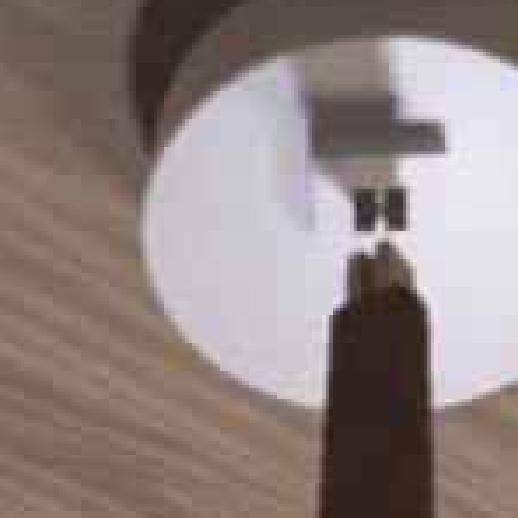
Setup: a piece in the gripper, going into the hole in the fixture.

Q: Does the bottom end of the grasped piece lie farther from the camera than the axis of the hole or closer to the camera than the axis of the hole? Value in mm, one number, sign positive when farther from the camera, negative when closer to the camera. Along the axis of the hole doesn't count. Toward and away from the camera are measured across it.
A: 2.0
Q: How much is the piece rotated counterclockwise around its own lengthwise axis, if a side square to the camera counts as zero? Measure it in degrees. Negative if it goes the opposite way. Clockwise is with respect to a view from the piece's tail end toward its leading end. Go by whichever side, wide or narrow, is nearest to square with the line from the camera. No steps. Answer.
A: 33
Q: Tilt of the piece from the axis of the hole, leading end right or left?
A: Right
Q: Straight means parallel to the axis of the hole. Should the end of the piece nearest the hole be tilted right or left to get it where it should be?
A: left
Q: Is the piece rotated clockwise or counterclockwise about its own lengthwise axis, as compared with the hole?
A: Counterclockwise
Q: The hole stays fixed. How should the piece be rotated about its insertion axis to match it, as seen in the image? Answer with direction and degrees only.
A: clockwise 31 degrees
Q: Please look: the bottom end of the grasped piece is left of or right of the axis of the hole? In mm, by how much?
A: Left, 0.2 mm
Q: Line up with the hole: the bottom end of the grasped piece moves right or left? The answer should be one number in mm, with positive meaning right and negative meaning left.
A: 0.2
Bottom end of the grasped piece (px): x=380, y=258
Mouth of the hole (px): x=380, y=210
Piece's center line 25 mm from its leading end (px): x=377, y=452
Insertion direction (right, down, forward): [-0.03, -0.56, 0.83]
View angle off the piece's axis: 40 degrees
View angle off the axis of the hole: 37 degrees
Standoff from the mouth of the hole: 5.3 mm
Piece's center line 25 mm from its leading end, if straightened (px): x=387, y=449
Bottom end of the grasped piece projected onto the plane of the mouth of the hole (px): x=379, y=226
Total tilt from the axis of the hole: 2 degrees
